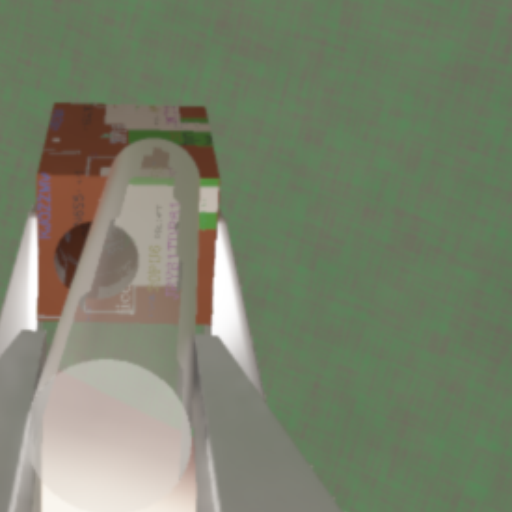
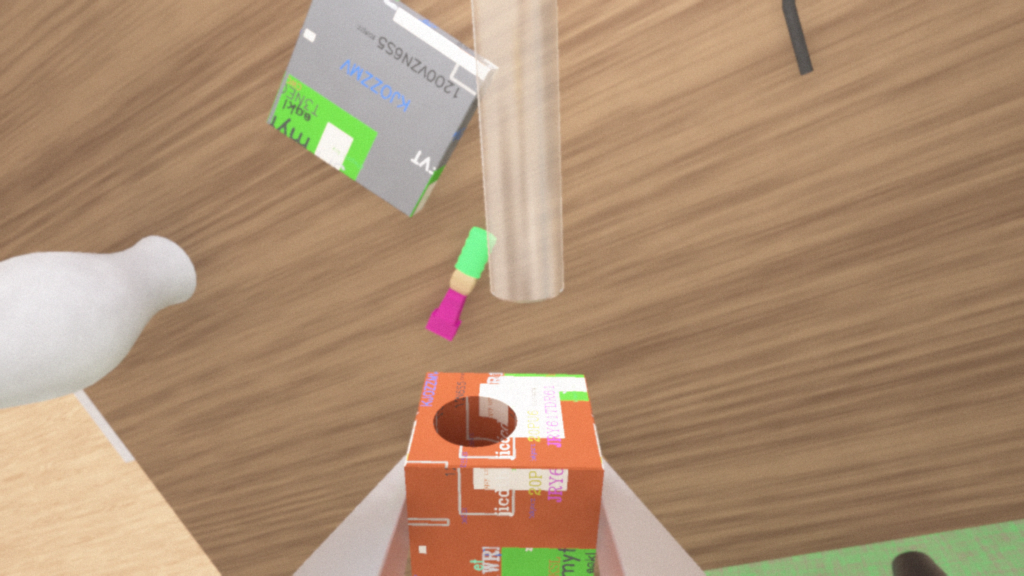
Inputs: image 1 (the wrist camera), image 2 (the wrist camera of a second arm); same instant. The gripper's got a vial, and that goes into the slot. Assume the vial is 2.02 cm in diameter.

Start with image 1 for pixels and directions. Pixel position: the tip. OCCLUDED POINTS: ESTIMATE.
[154, 182]
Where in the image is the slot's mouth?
[96, 260]
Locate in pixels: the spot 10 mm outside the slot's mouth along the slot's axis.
[95, 278]
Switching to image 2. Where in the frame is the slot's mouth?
[475, 419]
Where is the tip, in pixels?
[527, 291]
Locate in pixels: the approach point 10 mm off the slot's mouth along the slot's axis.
[475, 385]
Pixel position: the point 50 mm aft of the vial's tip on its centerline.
[518, 101]
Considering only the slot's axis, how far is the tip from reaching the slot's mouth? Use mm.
21.8 mm
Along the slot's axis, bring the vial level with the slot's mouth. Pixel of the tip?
[525, 359]
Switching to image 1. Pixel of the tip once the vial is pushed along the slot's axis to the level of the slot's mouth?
[152, 148]
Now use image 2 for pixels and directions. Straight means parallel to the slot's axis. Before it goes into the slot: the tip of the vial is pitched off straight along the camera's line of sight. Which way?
Toward the lens
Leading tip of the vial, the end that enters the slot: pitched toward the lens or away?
Toward the lens
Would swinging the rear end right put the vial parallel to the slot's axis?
yes
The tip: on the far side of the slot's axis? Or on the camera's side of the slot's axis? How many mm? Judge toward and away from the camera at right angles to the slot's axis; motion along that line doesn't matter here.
far side, 29.3 mm
